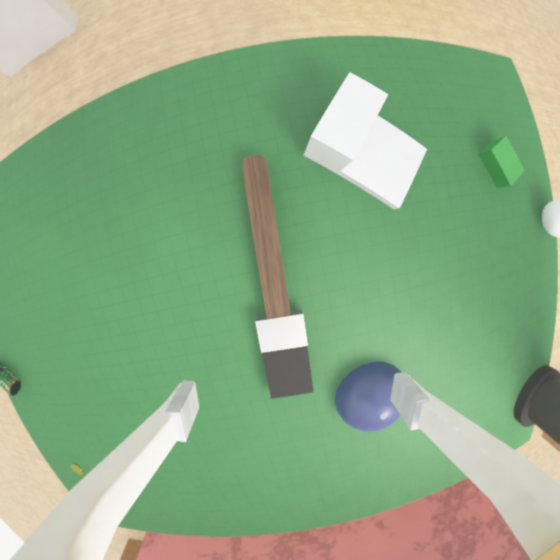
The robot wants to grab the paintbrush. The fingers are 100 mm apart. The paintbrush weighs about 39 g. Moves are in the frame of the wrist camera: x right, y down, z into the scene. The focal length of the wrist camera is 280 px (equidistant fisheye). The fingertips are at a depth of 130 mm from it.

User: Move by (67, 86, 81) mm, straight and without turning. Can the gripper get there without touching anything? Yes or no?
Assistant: Yes

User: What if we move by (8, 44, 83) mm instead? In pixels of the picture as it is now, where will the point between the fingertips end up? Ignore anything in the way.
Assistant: (300, 404)

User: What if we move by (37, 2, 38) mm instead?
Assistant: (351, 371)

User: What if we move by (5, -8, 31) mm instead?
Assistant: (302, 362)

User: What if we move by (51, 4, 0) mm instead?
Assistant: (394, 395)

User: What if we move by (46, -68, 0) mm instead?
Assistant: (391, 257)

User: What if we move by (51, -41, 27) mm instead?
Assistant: (381, 306)

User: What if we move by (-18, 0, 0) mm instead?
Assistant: (260, 395)

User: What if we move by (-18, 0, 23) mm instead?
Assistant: (262, 379)
